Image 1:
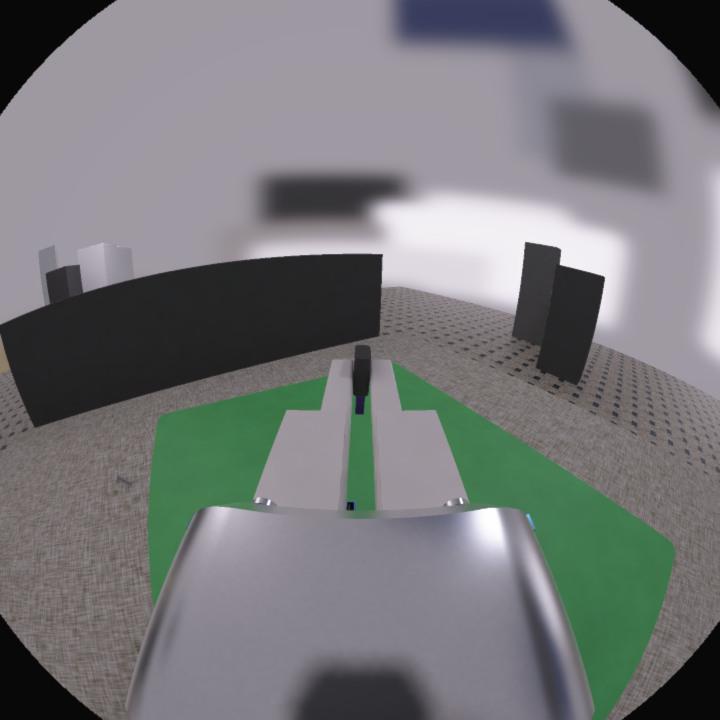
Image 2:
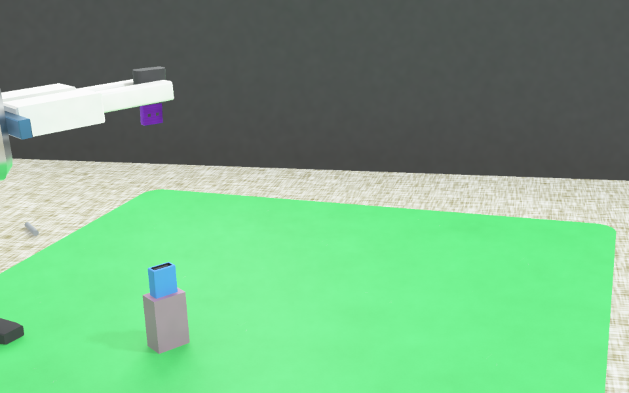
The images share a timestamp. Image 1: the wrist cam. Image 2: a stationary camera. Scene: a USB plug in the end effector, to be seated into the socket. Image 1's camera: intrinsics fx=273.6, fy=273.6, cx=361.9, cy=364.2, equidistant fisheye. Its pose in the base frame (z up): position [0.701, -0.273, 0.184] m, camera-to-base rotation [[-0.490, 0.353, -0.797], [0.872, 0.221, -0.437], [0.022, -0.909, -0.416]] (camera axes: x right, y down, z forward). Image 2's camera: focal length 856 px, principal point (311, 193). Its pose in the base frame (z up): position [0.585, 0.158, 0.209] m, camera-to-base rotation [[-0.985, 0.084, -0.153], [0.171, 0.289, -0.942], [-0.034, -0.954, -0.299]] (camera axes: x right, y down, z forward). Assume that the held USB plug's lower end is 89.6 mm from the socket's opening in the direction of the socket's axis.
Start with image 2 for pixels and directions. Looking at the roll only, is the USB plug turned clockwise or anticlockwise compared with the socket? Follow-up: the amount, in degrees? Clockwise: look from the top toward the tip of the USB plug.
0.0°
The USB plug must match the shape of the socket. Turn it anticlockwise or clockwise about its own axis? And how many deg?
0.0°
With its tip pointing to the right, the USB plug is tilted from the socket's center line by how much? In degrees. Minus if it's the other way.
-2.2
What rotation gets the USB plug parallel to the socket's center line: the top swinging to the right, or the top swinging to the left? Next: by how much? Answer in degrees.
Left, 2.2°
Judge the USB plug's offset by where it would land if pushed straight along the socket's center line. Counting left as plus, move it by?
2.2 mm
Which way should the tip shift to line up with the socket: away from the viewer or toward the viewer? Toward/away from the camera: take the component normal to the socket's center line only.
Away
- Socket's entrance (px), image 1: (350, 508)
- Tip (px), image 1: (359, 408)
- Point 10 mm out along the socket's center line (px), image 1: (350, 500)
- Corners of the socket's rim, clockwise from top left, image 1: (347, 502), (354, 502), (353, 516), (346, 515)
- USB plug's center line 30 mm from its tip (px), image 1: (362, 354)
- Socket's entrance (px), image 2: (161, 266)
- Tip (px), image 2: (151, 123)
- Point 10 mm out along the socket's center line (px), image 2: (160, 251)
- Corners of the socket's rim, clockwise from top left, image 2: (150, 268), (168, 262), (172, 264), (154, 270)
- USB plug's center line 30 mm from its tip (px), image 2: (149, 71)
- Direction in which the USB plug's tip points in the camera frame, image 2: [-0.01, 0.95, 0.31]
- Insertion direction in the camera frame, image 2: [0.03, 0.95, 0.30]
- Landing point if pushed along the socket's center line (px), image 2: (165, 268)
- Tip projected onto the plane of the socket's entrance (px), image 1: (357, 509)
